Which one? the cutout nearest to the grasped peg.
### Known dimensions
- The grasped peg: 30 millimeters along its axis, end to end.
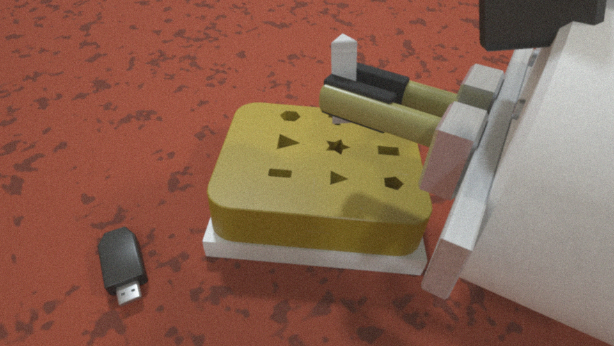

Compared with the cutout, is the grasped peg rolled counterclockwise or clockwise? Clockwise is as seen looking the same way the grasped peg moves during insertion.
Clockwise
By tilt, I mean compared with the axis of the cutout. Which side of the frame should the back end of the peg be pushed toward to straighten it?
Right
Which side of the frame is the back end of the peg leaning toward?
Left
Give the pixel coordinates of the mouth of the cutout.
[336, 178]
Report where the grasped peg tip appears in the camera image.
[343, 120]
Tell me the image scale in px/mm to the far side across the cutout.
1.6
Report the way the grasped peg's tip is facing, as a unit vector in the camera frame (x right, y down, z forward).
[0.05, 0.76, 0.65]
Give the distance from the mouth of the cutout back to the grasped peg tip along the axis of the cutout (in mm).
27.8
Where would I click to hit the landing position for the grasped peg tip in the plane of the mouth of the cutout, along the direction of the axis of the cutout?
[335, 177]
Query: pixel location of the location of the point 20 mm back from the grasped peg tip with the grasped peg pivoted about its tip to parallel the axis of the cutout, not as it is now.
[350, 69]
